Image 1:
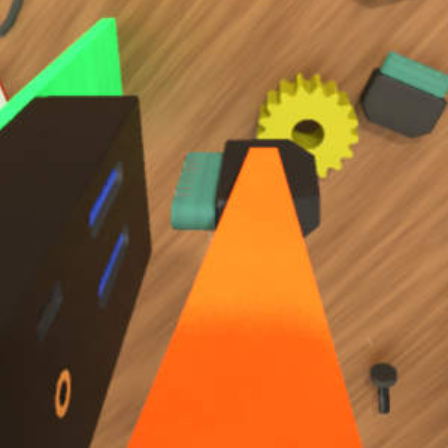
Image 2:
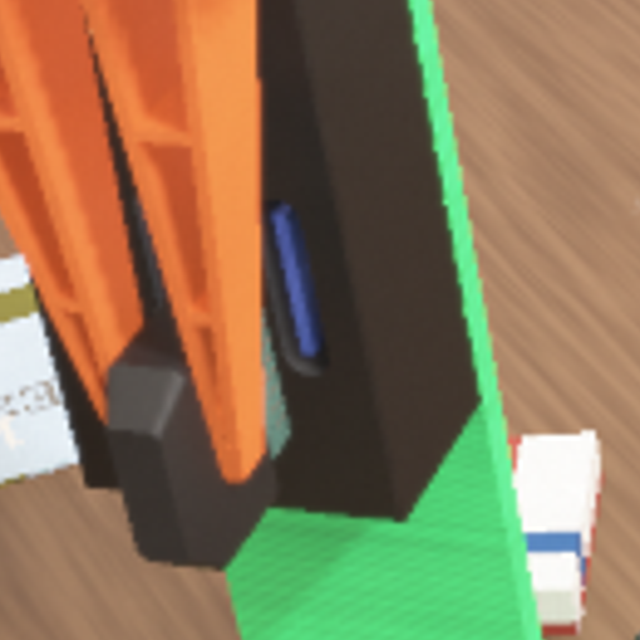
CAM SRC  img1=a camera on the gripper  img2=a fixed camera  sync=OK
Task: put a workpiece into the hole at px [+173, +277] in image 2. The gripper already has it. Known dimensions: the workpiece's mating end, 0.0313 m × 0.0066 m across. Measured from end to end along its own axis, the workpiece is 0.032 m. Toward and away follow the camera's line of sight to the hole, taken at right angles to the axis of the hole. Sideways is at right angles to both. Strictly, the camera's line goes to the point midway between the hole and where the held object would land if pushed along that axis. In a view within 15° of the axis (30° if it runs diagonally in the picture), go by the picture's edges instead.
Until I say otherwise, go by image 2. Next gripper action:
Move the workpiece 16 mm left and 15 mm to the far side. Then slide it straight in.
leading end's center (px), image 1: (180, 188)
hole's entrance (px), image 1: (115, 263)
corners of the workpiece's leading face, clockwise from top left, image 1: (188, 148), (189, 172), (172, 235), (170, 207)
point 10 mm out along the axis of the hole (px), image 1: (154, 263)
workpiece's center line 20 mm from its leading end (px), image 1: (266, 188)
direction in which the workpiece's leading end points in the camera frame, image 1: [-1.00, 0.00, 0.07]
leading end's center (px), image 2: (253, 356)
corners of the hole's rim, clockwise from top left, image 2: (129, 187), (175, 191), (216, 364), (171, 360)
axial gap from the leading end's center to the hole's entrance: 18 mm
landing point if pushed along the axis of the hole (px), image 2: (306, 284)
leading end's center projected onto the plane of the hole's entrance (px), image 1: (105, 188)
